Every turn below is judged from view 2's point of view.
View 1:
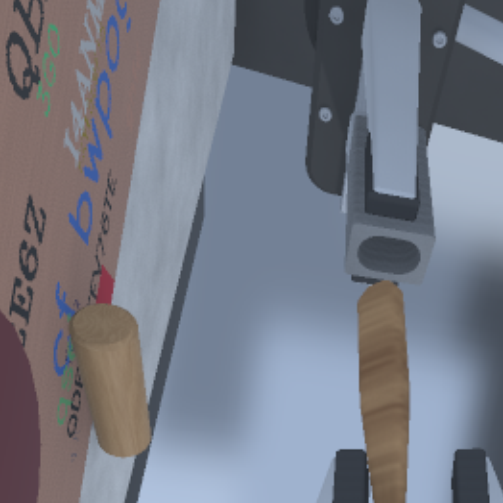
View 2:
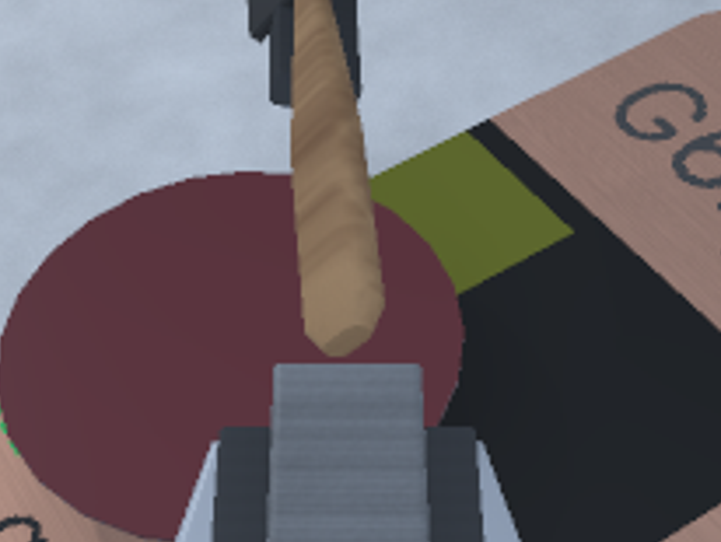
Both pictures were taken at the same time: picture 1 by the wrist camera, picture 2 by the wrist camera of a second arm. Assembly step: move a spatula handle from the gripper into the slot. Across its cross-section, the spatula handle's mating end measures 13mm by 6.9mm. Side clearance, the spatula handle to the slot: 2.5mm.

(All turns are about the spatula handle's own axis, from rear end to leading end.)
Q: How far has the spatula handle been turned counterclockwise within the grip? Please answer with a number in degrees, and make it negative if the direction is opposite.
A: -27
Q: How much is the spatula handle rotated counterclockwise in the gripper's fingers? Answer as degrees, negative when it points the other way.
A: -27
